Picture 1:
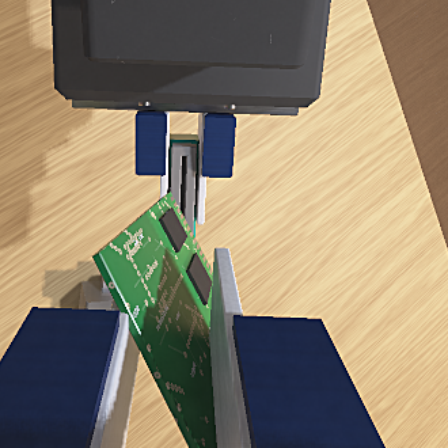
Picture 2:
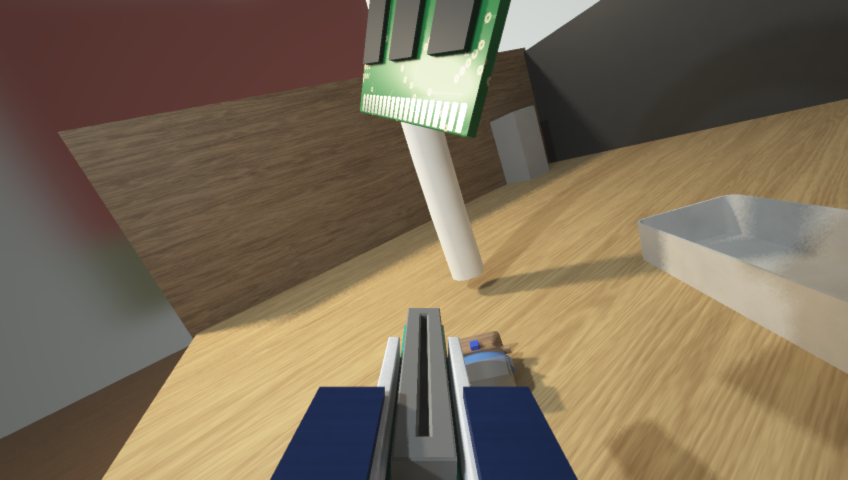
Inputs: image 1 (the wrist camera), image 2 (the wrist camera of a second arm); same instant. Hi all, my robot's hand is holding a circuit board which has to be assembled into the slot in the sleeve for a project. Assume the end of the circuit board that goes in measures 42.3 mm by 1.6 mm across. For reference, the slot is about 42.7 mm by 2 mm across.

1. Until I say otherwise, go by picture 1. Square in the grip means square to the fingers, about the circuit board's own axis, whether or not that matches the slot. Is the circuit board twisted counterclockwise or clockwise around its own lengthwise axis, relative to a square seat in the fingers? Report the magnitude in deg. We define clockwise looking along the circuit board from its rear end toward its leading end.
Counterclockwise, 31°
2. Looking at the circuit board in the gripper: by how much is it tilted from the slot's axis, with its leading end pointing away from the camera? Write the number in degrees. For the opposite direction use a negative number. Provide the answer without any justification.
10
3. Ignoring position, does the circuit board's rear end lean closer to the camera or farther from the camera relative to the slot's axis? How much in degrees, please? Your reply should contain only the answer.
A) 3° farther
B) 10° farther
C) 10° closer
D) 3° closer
C
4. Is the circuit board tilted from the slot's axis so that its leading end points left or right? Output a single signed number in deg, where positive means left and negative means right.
-10
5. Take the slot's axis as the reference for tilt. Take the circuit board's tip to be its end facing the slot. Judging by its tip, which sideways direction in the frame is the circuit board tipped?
Right
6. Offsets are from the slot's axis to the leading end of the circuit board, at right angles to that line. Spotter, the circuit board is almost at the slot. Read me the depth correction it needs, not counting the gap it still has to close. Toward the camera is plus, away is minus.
-3.5 mm
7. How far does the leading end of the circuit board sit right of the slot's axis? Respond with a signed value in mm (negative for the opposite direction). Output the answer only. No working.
5.0
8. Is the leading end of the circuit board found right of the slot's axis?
Yes
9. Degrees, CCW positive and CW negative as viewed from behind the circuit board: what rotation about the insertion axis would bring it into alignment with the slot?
-32°
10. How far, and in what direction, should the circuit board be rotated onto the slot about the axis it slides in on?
32 degrees clockwise
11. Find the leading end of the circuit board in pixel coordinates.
(201, 255)
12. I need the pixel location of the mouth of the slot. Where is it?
(182, 203)
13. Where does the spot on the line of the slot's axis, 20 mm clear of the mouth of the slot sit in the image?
(183, 221)
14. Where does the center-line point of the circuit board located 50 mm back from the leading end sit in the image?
(166, 353)
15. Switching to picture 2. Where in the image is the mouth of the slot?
(423, 356)
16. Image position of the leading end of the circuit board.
(400, 121)
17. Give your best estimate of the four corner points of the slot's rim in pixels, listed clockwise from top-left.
(420, 313), (427, 313), (429, 434), (418, 434)
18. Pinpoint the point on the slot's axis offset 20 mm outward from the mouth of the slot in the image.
(423, 282)
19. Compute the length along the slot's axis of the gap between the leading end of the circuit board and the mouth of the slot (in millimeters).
54.8 mm
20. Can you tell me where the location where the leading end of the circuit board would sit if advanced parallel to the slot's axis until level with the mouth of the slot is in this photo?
(405, 367)
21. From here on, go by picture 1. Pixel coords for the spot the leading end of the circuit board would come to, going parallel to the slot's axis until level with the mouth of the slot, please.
(192, 194)
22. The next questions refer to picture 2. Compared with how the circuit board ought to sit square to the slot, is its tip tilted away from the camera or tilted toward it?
Away from the camera
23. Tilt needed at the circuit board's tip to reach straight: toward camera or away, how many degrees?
Toward, 9°
